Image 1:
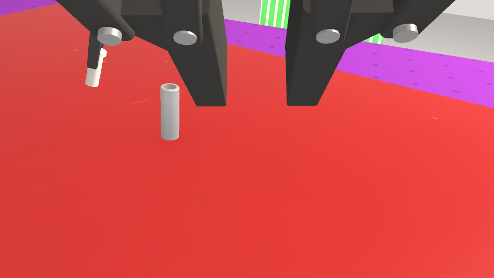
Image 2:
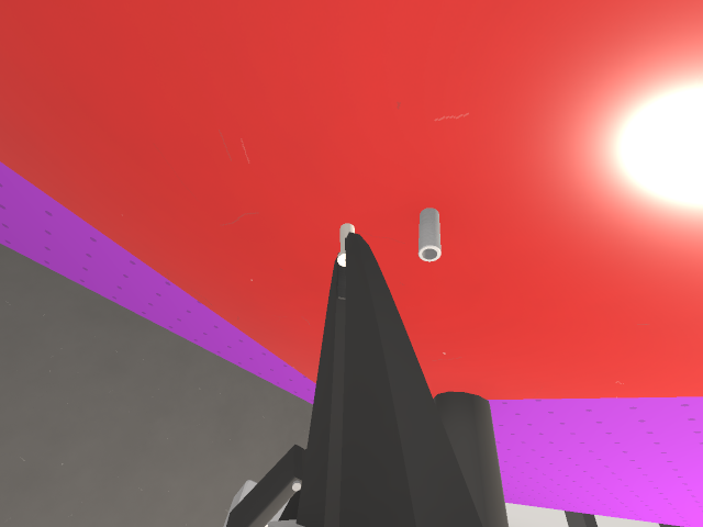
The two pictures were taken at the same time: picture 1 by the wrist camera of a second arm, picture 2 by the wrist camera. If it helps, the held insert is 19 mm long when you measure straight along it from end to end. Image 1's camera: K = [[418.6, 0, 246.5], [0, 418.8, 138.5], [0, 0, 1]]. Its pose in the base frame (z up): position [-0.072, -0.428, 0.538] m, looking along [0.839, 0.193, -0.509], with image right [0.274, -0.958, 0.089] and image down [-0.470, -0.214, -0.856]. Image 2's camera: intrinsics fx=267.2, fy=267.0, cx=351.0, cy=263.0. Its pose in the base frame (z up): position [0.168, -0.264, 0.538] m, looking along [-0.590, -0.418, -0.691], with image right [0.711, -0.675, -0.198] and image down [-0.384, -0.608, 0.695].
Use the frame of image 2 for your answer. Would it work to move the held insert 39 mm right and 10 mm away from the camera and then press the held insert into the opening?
No. Tilt the held insert's back end 13° left and 4° towards the camera, pivoting on its tip. Then make that move, and guide it straight in.
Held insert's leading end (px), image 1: (91, 84)
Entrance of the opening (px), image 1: (169, 86)
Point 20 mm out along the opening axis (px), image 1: (169, 51)
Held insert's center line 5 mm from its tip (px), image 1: (93, 75)
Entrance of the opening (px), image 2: (429, 254)
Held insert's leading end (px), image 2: (347, 228)
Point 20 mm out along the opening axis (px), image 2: (429, 286)
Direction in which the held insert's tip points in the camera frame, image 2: [-0.03, -0.76, 0.65]
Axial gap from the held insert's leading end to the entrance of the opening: 3 mm
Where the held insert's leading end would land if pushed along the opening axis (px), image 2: (348, 225)
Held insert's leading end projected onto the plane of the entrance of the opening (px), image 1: (92, 88)
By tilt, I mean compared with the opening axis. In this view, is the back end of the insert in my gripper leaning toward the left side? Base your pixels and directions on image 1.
No
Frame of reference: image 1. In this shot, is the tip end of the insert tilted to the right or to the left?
It's tilted to the left.
